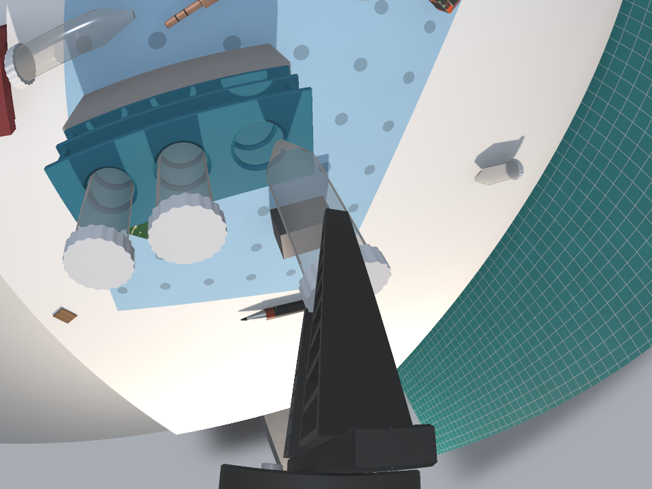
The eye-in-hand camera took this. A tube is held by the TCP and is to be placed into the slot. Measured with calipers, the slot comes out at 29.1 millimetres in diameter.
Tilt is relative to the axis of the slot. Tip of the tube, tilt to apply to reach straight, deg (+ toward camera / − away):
-2.5°
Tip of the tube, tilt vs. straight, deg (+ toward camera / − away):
2.5°
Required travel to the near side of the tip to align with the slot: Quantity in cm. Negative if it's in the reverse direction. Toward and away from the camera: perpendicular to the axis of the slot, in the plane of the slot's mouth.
0.50
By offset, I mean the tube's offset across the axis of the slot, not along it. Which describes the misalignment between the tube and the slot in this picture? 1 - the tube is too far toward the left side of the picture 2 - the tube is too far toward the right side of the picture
2
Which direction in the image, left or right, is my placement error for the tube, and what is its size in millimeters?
Right, 10.3 mm
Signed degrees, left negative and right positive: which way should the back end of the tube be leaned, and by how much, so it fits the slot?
+1.6°
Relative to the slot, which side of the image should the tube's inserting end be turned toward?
Left
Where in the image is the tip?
(280, 144)
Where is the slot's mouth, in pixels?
(260, 146)
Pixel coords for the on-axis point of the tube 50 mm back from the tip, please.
(308, 203)
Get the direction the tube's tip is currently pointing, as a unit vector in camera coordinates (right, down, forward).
[-0.35, -0.75, 0.56]
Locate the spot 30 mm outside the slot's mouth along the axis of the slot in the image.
(273, 176)
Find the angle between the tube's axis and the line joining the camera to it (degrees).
36.2°
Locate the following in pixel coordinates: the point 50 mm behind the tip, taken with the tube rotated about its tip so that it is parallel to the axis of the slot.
(309, 199)
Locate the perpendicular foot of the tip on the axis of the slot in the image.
(260, 146)
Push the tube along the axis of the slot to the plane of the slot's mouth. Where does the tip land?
(280, 144)
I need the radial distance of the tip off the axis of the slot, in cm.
1.15 cm
